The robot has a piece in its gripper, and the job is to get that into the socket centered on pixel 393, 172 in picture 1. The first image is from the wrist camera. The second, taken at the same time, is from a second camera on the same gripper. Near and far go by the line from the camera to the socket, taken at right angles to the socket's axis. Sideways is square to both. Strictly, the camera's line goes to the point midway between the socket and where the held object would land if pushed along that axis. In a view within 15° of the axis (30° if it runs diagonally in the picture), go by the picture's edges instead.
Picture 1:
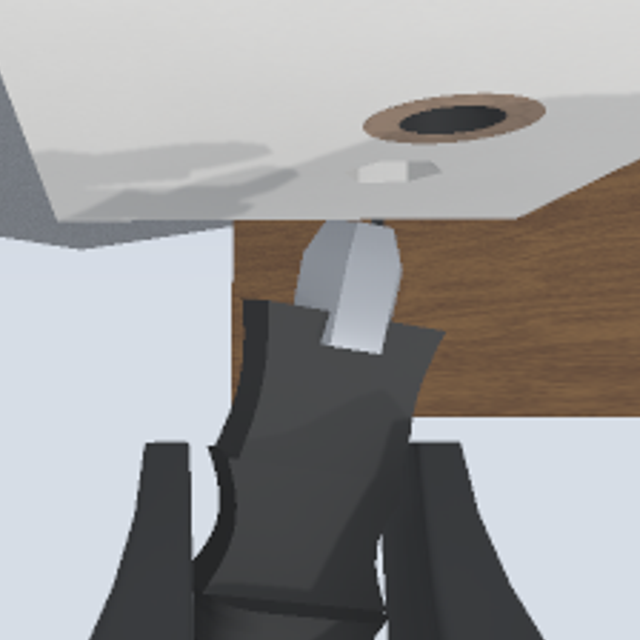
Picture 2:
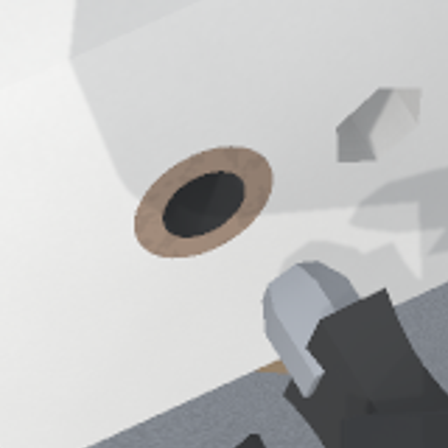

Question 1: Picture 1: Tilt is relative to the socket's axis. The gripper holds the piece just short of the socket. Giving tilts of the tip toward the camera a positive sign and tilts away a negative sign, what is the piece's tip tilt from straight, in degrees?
+3°
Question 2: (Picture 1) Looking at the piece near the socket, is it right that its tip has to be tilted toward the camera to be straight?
No
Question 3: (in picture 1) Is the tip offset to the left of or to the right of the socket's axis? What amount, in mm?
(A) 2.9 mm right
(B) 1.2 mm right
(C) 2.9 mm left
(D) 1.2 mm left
C
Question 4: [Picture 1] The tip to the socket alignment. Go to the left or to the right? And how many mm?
Right, 2.9 mm
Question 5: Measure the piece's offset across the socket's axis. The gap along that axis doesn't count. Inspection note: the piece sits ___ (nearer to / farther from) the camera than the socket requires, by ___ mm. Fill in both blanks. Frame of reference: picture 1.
Nearer to, 14.9 mm
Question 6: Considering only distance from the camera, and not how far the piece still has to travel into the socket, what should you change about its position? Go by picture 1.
Move it farther from the camera
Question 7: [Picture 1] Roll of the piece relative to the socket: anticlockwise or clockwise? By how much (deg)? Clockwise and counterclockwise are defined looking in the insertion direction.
Clockwise, 13°
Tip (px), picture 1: (361, 226)
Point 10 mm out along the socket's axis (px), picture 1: (390, 270)
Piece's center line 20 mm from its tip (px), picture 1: (316, 439)
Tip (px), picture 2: (289, 280)
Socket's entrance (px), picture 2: (378, 126)
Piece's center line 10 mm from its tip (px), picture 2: (340, 361)
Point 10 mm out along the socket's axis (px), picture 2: (425, 202)
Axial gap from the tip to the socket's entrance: 7.8 mm
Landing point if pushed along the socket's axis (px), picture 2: (258, 222)
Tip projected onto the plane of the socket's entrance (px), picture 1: (363, 137)
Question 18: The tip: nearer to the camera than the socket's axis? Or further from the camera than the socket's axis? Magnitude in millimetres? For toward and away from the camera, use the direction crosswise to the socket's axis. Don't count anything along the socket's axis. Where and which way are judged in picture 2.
Further, 2.3 mm
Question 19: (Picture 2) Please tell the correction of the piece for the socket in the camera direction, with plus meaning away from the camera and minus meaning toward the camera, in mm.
-2.3 mm
